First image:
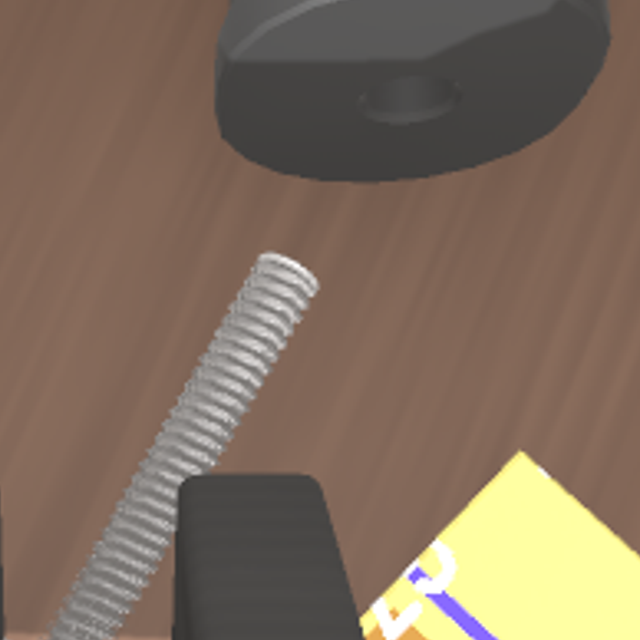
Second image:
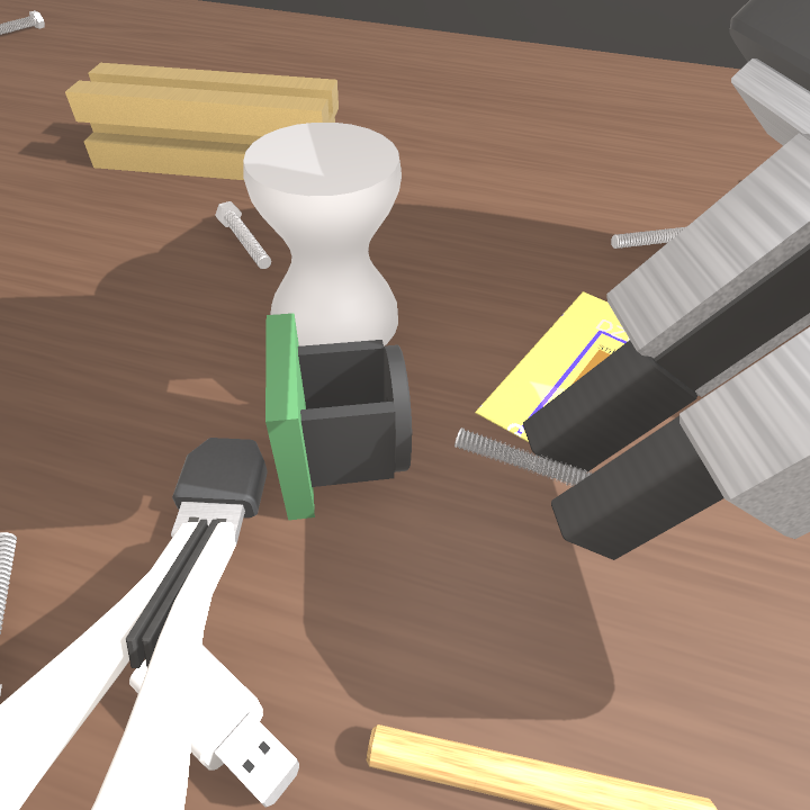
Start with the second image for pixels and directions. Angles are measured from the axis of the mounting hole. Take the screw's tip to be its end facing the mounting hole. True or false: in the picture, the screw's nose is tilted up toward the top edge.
True
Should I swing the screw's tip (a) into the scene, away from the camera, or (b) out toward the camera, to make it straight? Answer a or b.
b
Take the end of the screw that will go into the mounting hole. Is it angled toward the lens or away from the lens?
Away from the lens
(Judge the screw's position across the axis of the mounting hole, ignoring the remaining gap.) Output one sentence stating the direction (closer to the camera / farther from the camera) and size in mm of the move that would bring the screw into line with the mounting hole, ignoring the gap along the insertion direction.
Move it 4.0 mm farther from the camera.
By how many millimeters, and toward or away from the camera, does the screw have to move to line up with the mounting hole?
4.0 mm away from the camera.
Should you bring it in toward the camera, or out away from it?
Out away from it
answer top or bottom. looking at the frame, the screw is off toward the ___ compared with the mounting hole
bottom
